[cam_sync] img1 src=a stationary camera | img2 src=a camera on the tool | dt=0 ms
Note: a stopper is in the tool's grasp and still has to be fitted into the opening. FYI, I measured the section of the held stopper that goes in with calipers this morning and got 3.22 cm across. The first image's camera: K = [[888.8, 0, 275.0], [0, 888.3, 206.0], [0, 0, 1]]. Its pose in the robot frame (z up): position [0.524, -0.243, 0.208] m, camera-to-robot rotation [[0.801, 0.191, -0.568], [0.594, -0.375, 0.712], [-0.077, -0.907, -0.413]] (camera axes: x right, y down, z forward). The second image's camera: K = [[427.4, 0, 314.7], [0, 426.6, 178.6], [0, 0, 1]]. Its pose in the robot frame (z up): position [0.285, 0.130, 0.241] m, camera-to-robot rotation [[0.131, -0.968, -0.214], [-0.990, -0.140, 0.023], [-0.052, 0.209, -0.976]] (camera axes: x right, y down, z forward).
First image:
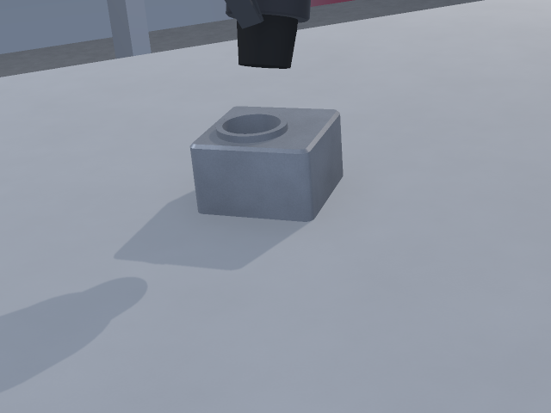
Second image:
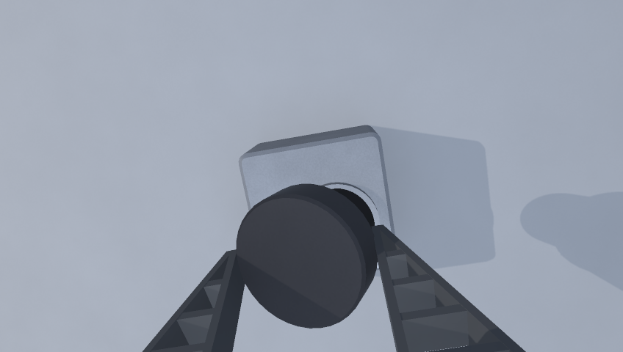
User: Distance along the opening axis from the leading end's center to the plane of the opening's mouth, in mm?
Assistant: 34.3 mm
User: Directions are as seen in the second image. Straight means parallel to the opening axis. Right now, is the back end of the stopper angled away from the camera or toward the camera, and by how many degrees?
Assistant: Away from the camera, 2 degrees
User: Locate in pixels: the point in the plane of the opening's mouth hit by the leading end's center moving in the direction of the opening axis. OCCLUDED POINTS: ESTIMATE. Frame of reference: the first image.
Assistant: (269, 126)
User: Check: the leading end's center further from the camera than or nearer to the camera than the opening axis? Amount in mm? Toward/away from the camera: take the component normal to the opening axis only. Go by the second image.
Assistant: 12.3 mm nearer
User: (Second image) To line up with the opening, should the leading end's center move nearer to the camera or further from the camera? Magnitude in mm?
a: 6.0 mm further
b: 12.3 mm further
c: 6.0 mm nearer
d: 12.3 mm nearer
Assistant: b
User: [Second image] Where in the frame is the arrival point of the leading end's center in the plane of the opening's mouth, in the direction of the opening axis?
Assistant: (339, 200)
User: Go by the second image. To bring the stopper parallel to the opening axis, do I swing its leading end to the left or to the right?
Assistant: Left
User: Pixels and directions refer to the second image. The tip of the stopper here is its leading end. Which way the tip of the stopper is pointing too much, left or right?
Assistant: It points too much to the right.
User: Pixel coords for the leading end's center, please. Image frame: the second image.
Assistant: (340, 222)
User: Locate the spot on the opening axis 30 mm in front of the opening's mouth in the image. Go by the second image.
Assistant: (337, 248)
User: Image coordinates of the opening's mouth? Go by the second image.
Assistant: (337, 225)
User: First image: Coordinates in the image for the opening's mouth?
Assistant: (251, 123)
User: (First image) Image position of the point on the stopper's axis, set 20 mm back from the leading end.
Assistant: (266, 28)
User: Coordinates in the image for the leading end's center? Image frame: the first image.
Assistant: (264, 66)
